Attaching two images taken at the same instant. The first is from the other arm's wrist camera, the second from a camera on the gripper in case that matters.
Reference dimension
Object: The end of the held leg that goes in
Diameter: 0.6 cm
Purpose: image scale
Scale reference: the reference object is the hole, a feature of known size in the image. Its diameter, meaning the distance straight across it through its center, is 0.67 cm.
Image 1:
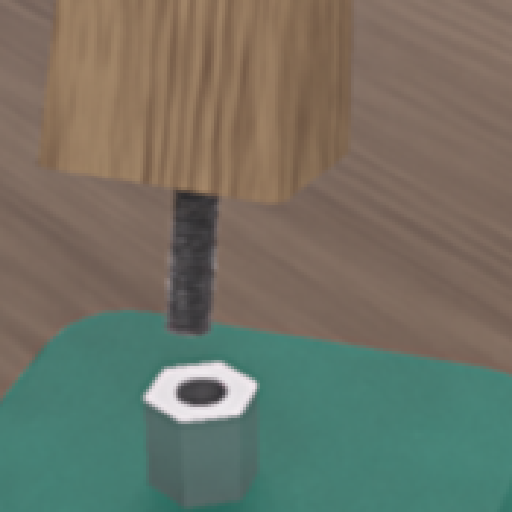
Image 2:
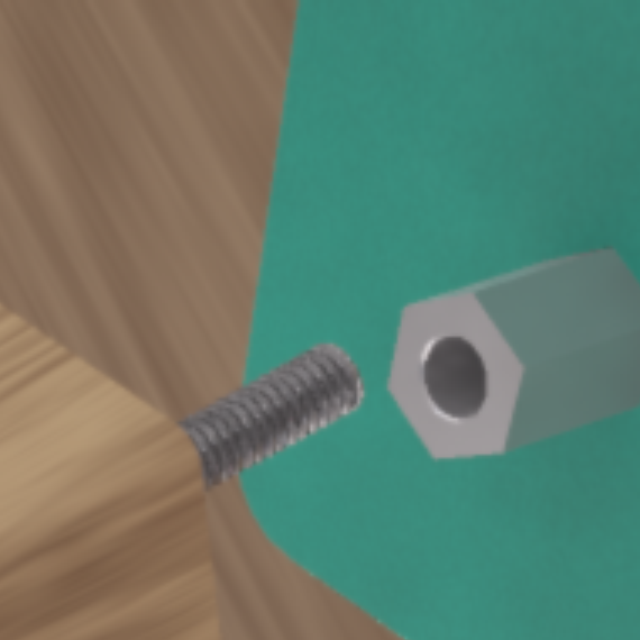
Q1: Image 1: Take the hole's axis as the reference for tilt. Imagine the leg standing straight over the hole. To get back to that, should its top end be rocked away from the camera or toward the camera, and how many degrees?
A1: Toward the camera, 12 degrees.
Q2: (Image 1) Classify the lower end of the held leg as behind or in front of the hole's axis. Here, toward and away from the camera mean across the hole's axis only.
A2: in front
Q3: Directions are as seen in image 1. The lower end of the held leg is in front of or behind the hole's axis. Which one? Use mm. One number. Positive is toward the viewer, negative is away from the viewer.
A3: 3.5
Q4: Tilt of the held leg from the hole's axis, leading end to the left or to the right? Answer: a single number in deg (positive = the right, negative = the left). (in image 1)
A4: -5
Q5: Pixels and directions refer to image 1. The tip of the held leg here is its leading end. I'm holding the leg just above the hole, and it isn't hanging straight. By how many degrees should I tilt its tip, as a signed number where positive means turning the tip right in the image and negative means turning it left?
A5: 5°
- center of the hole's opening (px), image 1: (201, 391)
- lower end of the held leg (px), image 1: (188, 329)
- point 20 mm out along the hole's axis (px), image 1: (196, 256)
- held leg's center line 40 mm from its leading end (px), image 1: (207, 11)
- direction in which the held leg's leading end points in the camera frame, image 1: [-0.09, 0.94, 0.33]
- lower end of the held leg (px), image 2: (339, 375)
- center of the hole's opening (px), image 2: (452, 378)
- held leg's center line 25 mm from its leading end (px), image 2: (60, 529)
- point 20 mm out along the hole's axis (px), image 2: (239, 449)
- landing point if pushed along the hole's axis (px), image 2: (462, 335)
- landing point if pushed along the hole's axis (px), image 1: (190, 407)
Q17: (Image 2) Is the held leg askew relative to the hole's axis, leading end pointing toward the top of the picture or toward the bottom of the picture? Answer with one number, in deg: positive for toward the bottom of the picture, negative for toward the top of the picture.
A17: -10
